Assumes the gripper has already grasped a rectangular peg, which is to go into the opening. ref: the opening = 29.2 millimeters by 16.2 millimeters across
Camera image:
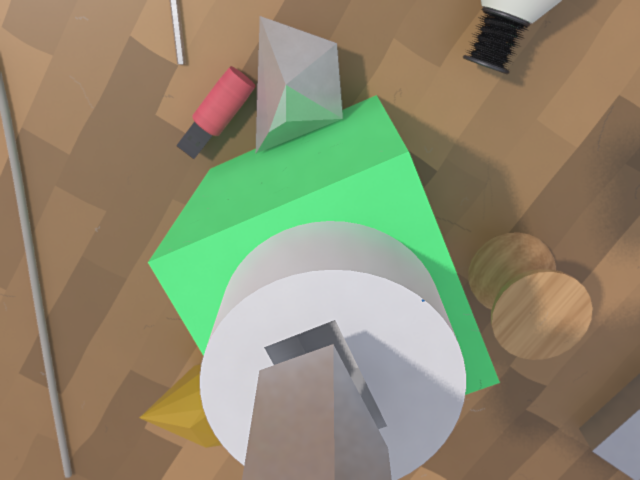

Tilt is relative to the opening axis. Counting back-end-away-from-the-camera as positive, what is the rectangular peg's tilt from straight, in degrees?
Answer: 5 degrees

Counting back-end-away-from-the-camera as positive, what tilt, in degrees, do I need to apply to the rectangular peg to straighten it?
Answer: -5 degrees

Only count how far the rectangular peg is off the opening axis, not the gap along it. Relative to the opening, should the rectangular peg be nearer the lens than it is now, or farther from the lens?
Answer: Farther
